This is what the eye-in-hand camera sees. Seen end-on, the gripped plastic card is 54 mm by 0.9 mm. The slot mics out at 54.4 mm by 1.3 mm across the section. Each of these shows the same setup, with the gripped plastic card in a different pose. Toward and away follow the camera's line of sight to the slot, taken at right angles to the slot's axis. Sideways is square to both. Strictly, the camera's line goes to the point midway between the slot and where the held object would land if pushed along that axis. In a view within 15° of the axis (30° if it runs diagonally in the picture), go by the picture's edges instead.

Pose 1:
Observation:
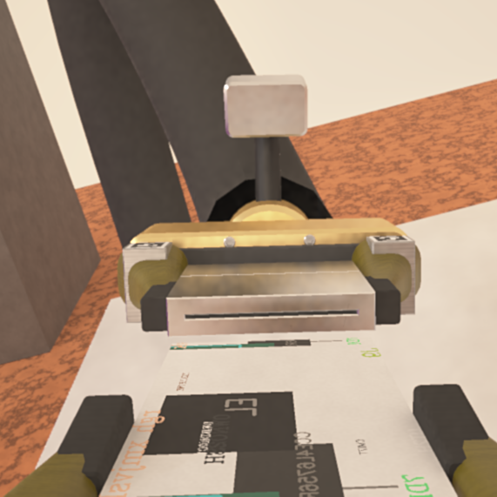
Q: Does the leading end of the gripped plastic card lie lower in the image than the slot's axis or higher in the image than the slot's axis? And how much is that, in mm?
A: 0 mm
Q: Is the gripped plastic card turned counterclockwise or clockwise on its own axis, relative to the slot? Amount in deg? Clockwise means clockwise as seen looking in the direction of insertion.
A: 0 degrees
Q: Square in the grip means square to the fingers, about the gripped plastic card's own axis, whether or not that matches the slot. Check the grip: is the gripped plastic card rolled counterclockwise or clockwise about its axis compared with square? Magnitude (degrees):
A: 0 degrees
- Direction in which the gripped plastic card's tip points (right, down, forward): [-0.03, -0.13, 0.99]

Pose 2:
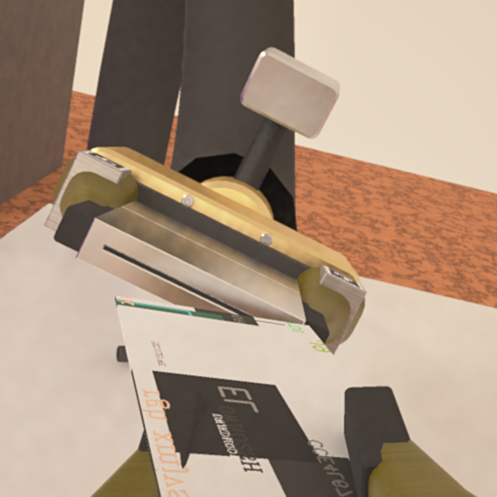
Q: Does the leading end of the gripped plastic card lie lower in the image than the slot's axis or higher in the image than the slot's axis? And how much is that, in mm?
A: Lower, 4 mm
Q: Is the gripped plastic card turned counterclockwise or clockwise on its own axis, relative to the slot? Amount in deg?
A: Counterclockwise, 11 degrees
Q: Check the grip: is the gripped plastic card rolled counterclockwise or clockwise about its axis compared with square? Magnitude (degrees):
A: Clockwise, 18 degrees
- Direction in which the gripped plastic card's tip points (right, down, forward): [-0.32, -0.29, 0.90]

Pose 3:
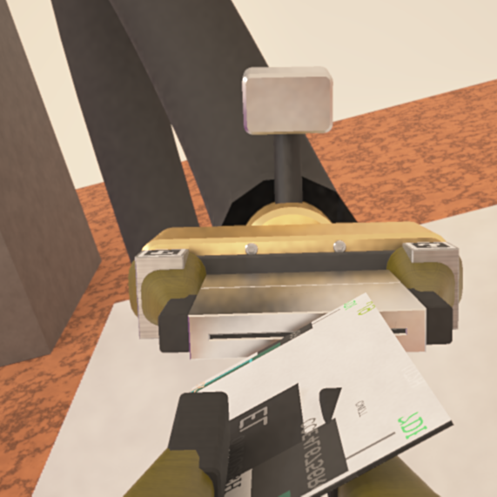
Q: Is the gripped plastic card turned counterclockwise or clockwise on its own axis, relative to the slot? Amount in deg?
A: Counterclockwise, 28 degrees
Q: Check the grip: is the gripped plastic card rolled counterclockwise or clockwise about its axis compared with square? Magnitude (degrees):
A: Counterclockwise, 28 degrees
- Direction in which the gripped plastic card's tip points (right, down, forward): [-0.03, -0.13, 0.99]

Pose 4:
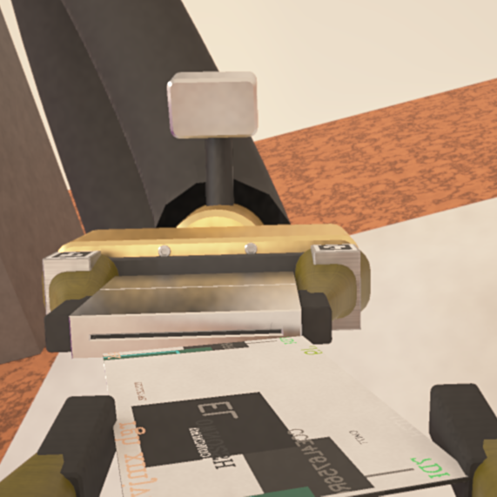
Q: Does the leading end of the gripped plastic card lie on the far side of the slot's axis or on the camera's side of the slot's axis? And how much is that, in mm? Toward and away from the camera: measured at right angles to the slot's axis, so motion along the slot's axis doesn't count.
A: Camera's side, 3 mm
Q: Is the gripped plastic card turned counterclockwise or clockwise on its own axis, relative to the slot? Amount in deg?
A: Clockwise, 1 degree
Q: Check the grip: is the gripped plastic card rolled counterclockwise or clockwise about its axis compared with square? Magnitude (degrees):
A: Clockwise, 1 degree
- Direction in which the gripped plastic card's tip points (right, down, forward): [-0.30, -0.12, 0.95]

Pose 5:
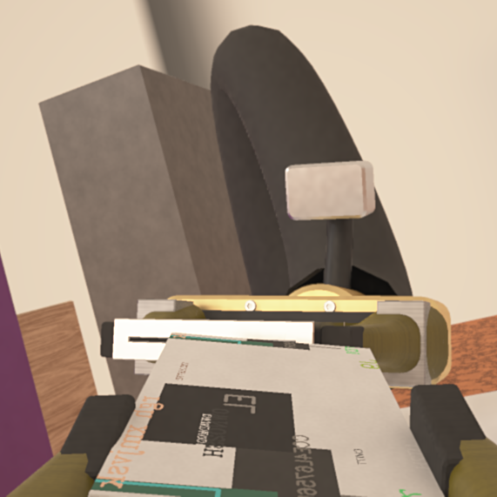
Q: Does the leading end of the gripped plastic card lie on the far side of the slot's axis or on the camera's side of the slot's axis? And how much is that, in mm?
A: Camera's side, 24 mm
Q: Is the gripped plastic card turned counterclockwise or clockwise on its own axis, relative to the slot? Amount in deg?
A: Clockwise, 7 degrees
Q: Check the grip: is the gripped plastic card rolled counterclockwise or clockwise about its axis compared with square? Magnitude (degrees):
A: Clockwise, 7 degrees
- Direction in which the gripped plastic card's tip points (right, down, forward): [-0.03, -0.13, 0.99]

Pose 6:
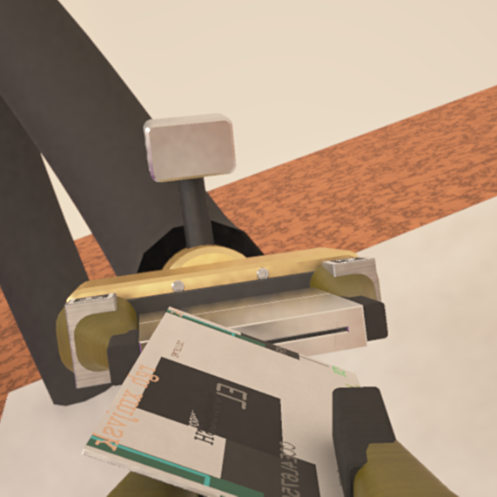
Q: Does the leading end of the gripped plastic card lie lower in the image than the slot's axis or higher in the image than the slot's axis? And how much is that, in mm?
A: Higher, 3 mm
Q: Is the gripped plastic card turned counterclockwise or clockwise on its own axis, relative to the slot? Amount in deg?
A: Clockwise, 27 degrees
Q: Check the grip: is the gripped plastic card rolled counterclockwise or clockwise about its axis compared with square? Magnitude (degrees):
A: Clockwise, 22 degrees
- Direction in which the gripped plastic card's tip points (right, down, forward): [-0.03, -0.13, 0.99]

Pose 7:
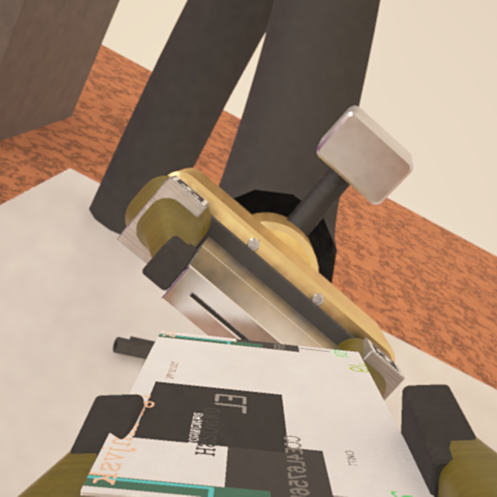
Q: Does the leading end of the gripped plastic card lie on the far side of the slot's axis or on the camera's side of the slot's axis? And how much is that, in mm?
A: Camera's side, 7 mm
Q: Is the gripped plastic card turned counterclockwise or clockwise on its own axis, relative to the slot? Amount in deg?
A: Counterclockwise, 34 degrees
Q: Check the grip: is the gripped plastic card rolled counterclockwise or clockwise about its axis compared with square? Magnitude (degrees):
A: Clockwise, 9 degrees
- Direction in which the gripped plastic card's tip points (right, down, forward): [-0.05, -0.12, 0.99]
